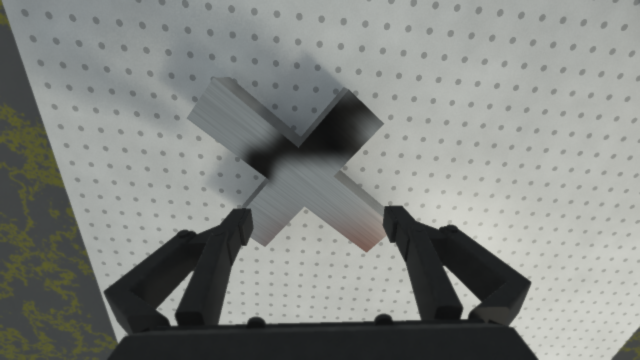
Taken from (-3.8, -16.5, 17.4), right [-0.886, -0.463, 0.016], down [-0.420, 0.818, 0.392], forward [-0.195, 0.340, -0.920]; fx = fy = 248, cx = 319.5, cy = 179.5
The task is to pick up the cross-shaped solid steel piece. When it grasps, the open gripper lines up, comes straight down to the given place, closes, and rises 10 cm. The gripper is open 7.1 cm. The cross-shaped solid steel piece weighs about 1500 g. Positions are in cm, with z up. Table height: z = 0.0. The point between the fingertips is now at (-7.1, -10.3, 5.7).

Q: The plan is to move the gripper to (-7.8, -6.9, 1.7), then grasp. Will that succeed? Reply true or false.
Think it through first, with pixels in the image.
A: Open fingertips: (256, 226) and (352, 224)
Their height above the table: 1.7 cm
Way in: a finger hits the cross-shaped solid steel piece at (355, 226).
Answer: false
